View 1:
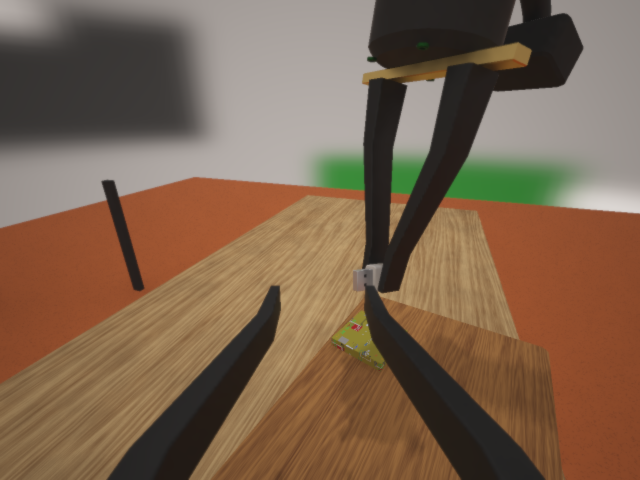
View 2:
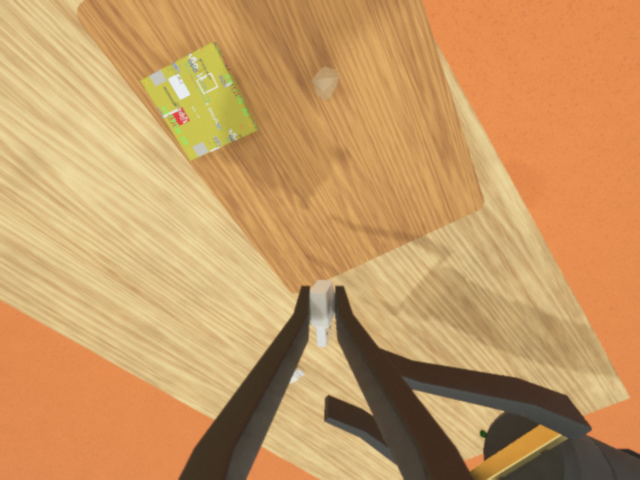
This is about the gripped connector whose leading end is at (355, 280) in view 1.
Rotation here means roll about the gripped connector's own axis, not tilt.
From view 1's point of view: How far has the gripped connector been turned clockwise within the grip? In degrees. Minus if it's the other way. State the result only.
-17
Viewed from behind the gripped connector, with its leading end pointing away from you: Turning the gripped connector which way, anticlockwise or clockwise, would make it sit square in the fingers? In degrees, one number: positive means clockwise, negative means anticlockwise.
-17
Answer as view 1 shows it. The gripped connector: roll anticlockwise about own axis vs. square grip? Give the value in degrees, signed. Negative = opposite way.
+17
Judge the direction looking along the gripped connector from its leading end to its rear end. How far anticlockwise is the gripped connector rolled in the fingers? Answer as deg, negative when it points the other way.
+17
